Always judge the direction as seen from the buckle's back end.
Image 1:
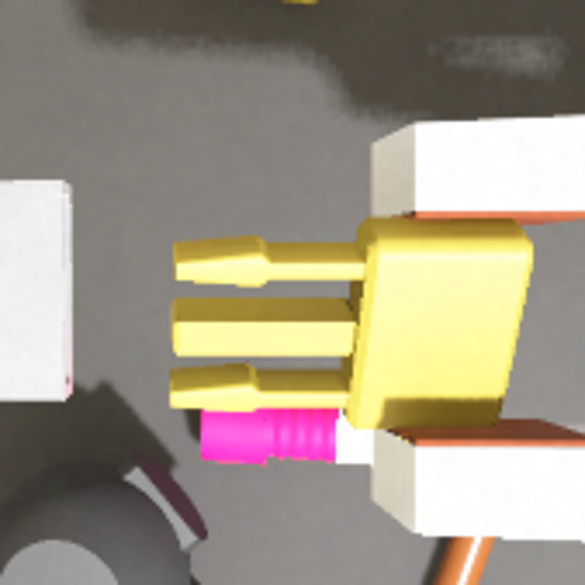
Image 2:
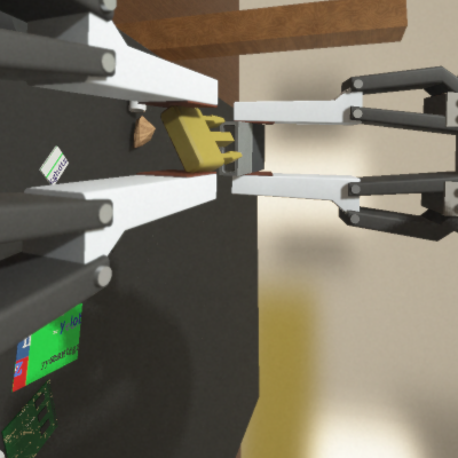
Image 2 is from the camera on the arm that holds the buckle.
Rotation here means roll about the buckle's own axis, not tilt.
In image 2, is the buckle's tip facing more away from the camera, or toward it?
Away

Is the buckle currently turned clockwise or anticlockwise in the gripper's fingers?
Anticlockwise
